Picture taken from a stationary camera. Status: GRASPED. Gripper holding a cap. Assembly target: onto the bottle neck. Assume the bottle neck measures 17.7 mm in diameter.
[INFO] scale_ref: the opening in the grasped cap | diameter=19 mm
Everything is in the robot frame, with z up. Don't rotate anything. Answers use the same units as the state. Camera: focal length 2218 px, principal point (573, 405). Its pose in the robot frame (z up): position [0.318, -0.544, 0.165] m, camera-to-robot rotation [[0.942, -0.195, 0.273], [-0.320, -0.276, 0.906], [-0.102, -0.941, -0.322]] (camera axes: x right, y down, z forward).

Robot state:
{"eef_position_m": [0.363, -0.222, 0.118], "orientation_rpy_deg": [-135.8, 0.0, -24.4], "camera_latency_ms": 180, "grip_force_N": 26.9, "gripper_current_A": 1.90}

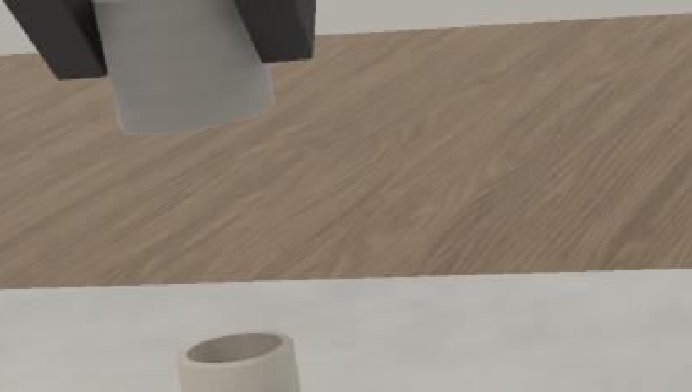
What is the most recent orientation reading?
[-135.8, 0.0, -24.4]

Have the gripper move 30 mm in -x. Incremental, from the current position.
[-0.030, 0.000, 0.000]

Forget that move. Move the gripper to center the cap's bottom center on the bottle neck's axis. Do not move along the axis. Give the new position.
[0.363, -0.222, 0.118]
